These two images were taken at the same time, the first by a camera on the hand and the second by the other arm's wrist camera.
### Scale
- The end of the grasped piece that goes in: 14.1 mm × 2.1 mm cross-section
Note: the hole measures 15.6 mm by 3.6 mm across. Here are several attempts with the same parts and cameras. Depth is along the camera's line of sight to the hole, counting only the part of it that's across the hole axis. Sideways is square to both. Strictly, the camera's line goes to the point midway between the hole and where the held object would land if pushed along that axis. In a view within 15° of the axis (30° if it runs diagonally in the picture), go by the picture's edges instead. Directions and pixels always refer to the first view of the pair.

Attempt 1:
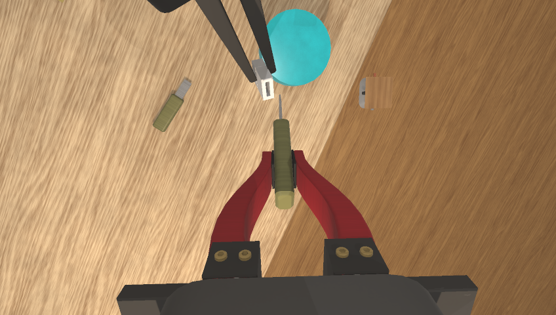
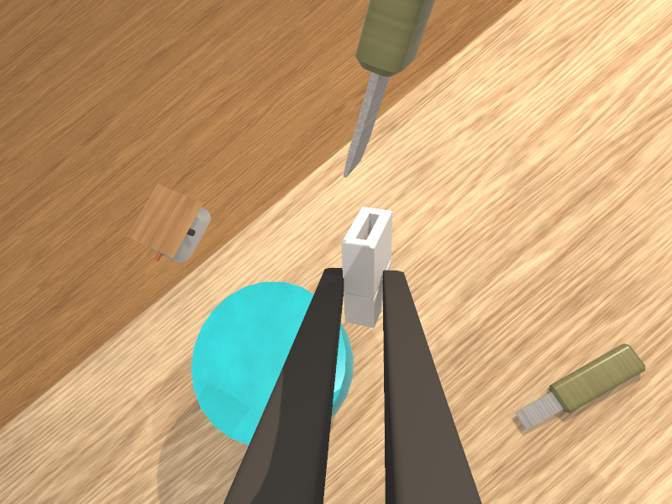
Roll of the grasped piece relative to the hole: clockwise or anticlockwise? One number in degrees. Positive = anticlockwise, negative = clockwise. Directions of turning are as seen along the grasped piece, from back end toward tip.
-1

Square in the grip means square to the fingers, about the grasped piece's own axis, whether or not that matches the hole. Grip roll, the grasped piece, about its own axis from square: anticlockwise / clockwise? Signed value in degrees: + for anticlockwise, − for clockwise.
0

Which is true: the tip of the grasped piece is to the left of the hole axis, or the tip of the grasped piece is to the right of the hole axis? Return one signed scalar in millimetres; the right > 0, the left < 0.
5
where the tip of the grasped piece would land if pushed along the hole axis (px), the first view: (272, 87)
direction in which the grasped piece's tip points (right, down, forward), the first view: [-0.02, -0.79, 0.61]

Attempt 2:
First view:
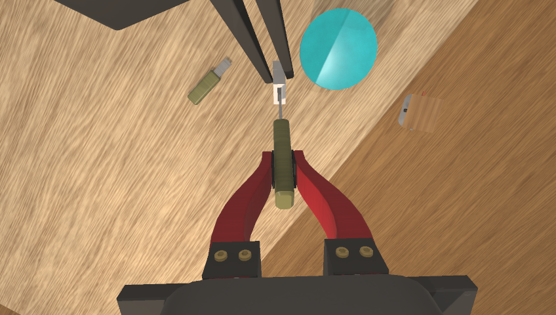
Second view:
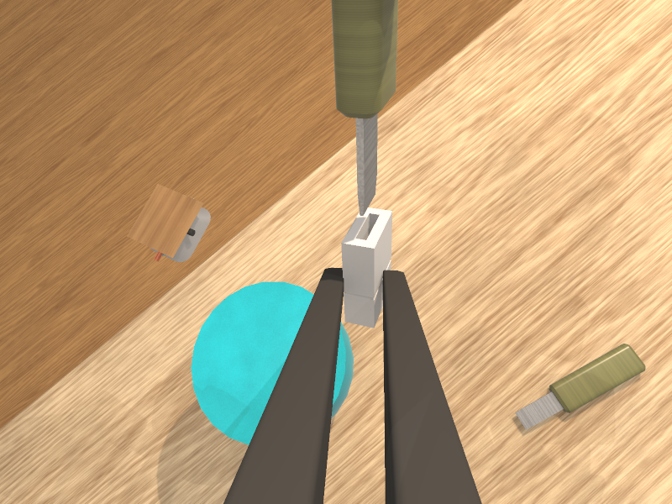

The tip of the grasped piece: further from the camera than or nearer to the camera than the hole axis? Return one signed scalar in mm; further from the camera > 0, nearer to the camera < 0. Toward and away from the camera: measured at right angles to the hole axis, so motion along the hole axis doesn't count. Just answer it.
0

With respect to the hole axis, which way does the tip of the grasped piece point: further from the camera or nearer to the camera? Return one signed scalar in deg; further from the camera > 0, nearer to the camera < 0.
0

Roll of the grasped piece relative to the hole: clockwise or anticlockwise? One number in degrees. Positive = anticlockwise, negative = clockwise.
0

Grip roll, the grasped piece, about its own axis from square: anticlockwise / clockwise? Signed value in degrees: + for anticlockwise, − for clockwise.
0

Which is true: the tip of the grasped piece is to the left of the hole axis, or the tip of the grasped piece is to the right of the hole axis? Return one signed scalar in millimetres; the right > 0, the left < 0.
0
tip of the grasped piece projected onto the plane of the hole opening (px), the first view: (279, 94)
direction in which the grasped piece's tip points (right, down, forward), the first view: [-0.02, -0.79, 0.61]

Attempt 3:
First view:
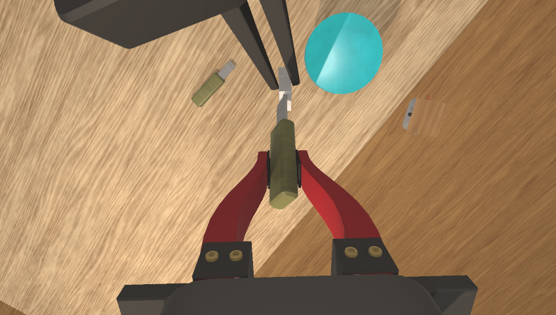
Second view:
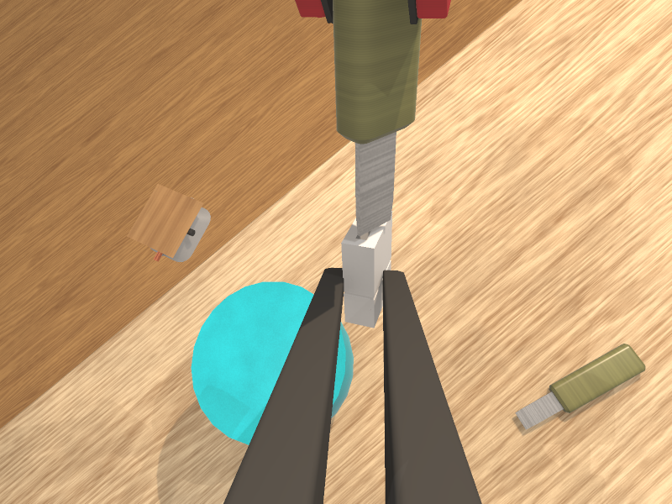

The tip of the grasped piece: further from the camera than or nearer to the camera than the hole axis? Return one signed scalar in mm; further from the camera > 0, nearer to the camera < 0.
-4

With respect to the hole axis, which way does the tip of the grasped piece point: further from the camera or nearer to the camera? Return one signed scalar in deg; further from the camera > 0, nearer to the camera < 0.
0

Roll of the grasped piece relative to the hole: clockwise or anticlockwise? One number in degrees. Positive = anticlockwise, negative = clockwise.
-29

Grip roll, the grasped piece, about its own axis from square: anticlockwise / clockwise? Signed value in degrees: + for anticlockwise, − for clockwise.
-29

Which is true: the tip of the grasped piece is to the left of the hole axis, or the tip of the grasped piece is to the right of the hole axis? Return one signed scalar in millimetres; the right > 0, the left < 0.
-3
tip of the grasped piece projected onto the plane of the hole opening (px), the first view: (281, 98)
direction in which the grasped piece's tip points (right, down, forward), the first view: [0.00, -0.80, 0.60]

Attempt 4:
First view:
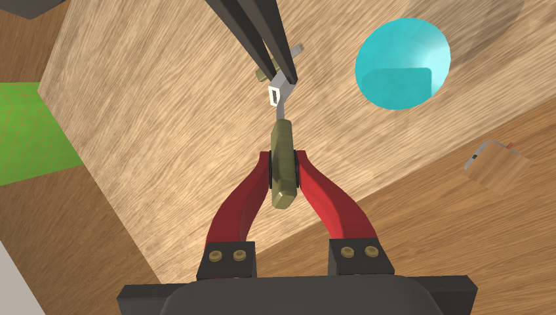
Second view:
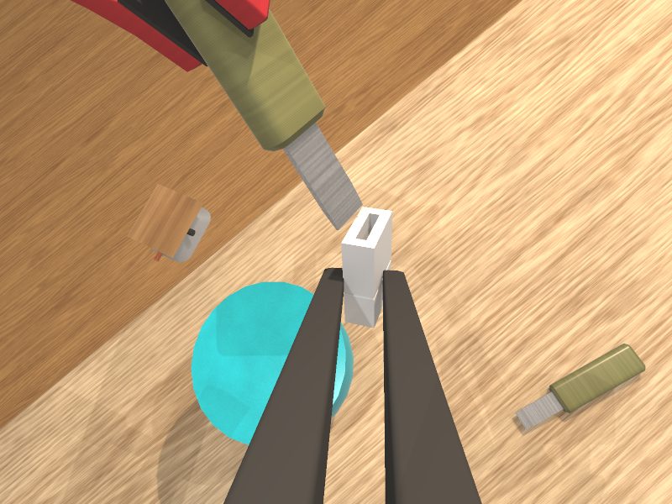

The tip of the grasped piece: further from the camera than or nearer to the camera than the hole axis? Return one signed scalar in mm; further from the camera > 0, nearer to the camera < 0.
-3

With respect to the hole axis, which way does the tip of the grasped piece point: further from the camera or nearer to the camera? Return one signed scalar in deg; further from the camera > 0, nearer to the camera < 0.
17

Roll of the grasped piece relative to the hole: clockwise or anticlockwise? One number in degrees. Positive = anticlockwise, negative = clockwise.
-21

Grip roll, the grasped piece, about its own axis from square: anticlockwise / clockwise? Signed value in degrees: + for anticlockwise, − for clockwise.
-18

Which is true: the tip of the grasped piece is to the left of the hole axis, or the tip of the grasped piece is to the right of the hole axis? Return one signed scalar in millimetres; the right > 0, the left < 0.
5
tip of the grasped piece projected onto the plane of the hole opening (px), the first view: (280, 98)
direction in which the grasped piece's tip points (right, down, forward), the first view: [-0.02, -0.79, 0.61]

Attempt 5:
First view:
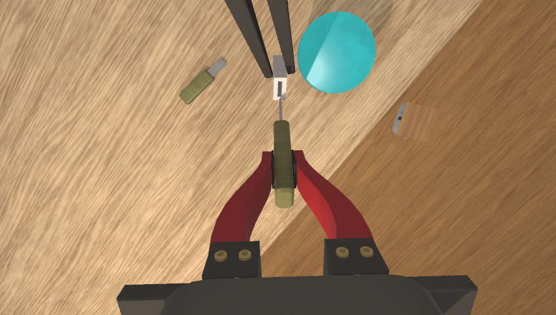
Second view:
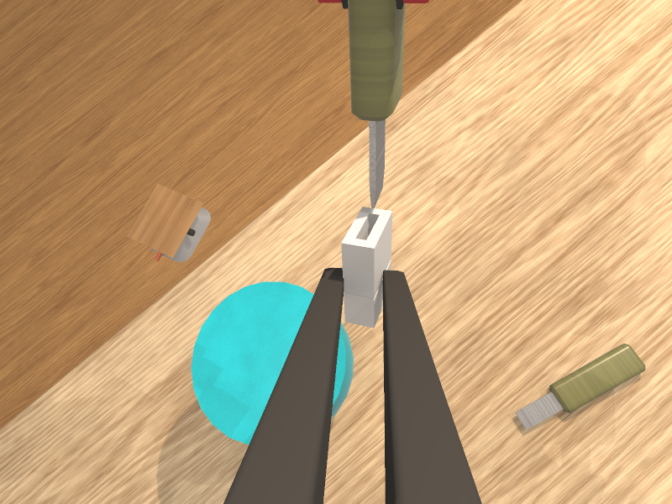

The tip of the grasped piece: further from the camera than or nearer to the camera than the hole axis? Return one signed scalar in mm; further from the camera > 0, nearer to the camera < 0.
14

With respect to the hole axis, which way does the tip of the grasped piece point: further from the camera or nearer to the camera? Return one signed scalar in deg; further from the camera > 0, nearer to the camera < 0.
2

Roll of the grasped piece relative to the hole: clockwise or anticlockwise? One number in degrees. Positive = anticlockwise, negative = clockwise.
3

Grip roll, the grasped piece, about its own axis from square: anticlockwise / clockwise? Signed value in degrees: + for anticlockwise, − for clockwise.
0
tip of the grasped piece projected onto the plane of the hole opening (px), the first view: (280, 102)
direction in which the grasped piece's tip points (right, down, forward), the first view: [-0.02, -0.75, 0.66]

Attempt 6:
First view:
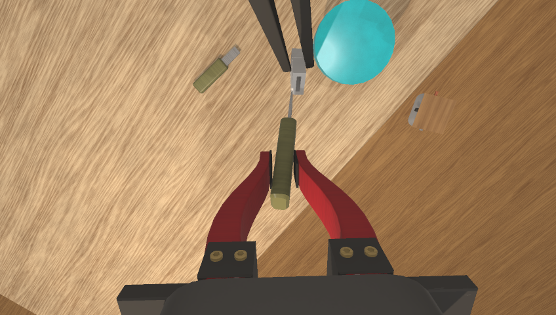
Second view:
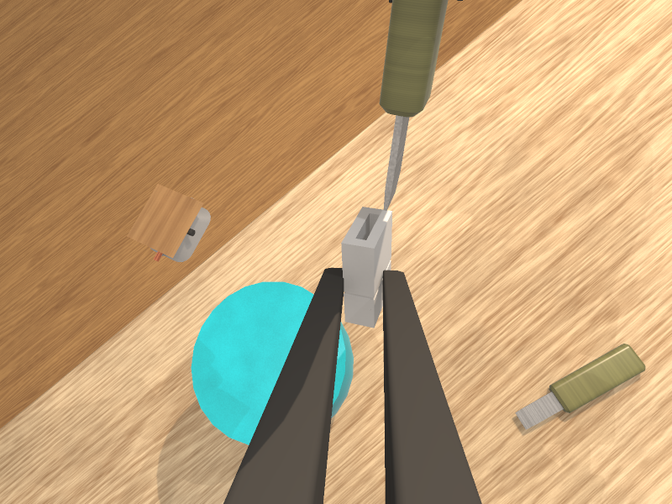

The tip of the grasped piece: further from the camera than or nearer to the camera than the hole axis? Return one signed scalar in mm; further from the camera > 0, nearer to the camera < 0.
8

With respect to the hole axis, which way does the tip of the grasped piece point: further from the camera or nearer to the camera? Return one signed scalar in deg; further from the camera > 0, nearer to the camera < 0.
-3

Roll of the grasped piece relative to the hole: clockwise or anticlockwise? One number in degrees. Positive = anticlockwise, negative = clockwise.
2

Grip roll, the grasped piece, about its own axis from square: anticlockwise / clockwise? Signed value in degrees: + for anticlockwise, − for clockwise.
0

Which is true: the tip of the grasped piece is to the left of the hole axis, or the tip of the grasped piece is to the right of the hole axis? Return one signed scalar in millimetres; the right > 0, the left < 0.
-6
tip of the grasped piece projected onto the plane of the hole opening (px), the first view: (291, 92)
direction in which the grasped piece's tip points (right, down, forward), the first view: [0.11, -0.84, 0.54]
